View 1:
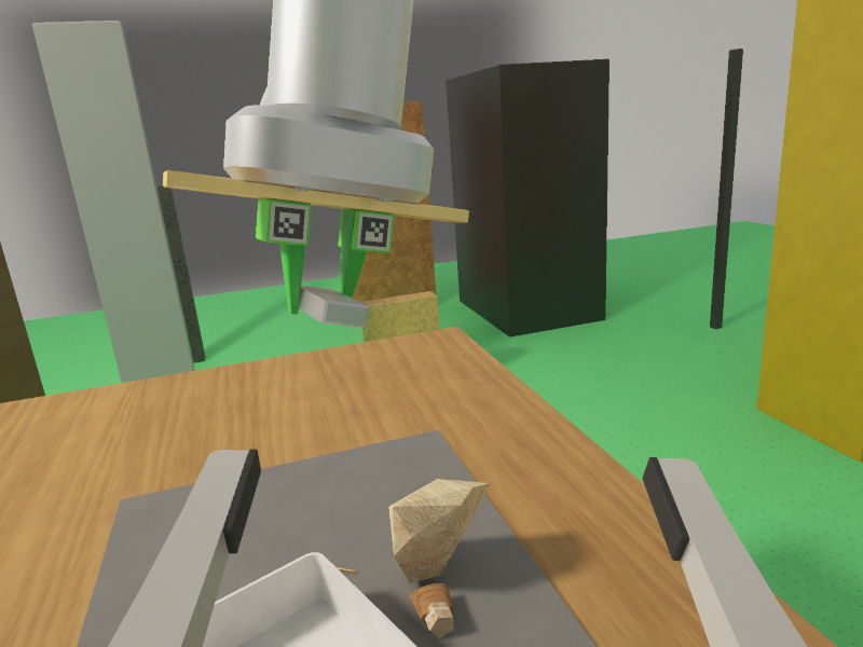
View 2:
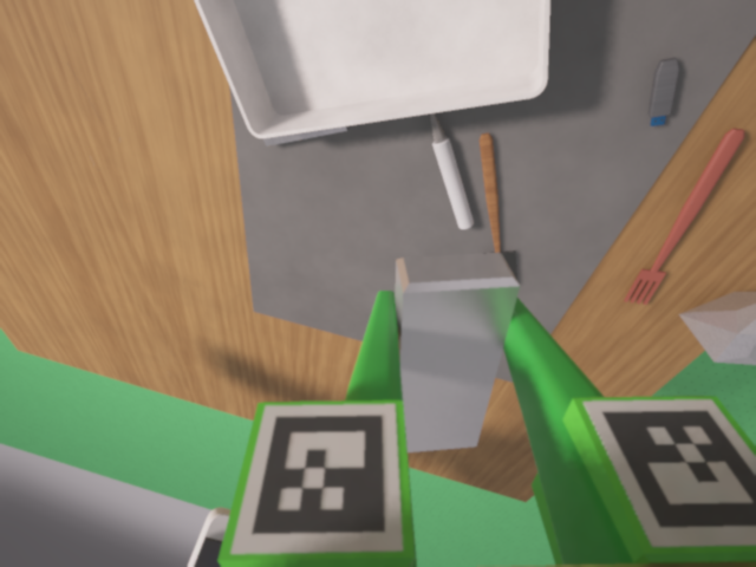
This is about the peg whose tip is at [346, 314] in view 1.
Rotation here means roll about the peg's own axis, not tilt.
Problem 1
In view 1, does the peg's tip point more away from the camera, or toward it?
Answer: toward

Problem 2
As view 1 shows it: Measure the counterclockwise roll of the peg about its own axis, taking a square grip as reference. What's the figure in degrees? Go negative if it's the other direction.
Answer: -4.3

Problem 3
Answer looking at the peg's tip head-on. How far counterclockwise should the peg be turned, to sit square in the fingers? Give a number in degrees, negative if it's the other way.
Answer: 4.3
